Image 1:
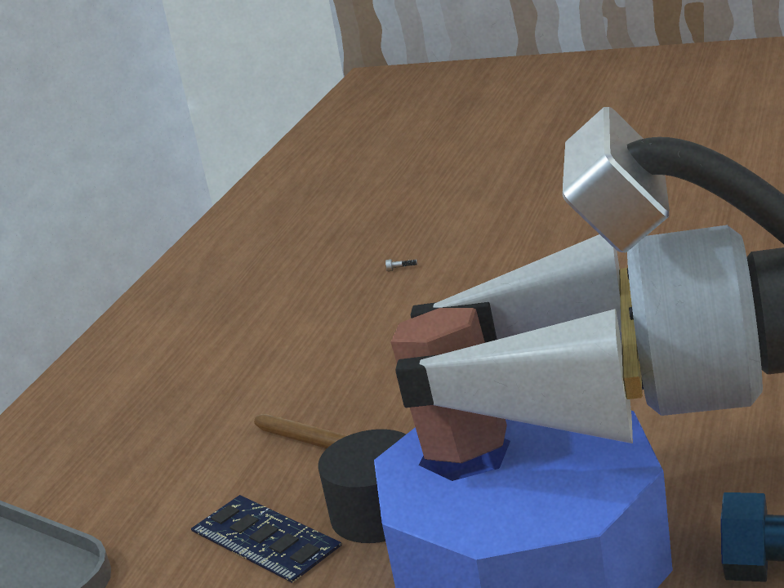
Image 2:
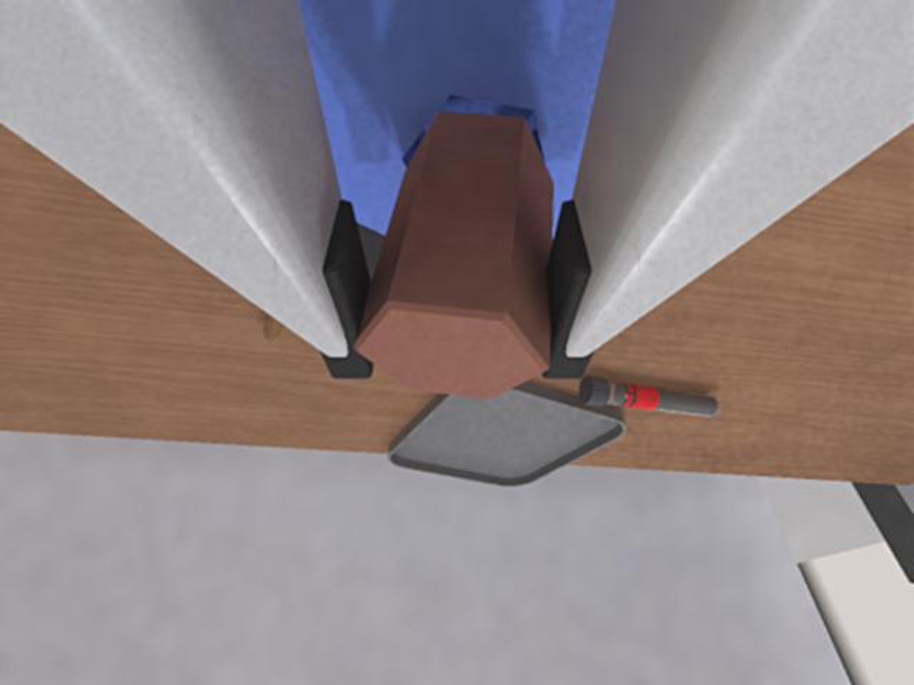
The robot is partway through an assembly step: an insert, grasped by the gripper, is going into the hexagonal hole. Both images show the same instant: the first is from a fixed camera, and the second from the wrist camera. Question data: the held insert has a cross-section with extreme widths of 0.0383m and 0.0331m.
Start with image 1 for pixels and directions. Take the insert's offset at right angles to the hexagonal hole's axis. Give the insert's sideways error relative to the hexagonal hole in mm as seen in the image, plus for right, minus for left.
+1.4 mm
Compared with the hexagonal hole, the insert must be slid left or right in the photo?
Left
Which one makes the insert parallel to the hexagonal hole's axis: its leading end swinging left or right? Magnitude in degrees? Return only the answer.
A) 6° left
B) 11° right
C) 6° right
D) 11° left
A
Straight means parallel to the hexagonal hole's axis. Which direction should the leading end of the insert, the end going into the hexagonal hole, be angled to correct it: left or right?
left
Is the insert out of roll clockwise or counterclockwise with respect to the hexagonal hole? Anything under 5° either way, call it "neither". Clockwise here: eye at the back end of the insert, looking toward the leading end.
Counterclockwise
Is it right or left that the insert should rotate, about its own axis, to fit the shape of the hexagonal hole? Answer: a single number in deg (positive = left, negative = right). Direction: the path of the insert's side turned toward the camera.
10
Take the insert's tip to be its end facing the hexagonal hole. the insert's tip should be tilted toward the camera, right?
no
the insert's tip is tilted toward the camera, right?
yes
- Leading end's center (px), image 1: (466, 443)
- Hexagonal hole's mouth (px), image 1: (464, 453)
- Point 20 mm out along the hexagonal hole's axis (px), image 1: (457, 412)
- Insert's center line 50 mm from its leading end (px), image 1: (435, 333)
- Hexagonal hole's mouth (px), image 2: (477, 170)
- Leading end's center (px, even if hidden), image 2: (478, 174)
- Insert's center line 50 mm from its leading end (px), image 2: (451, 341)
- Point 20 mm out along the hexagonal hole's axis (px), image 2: (480, 216)
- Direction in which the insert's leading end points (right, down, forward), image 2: [0.13, -0.85, 0.50]
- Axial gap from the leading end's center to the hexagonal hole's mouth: 0.0045 m
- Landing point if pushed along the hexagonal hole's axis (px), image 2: (478, 165)
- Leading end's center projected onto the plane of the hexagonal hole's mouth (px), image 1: (468, 453)
